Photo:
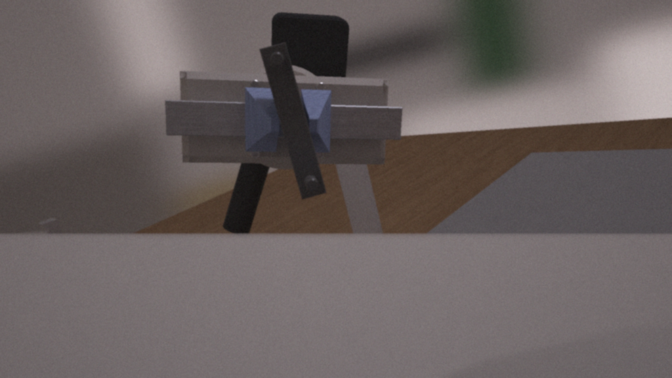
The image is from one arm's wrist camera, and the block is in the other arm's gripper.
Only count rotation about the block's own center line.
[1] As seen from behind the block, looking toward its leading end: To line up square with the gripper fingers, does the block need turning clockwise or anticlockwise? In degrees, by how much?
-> 16° anticlockwise
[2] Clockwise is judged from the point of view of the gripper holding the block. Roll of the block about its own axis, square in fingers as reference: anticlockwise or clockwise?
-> clockwise
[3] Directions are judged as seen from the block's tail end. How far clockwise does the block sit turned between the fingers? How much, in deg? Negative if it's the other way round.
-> 16
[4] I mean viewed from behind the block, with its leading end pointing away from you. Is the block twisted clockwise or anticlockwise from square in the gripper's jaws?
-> clockwise
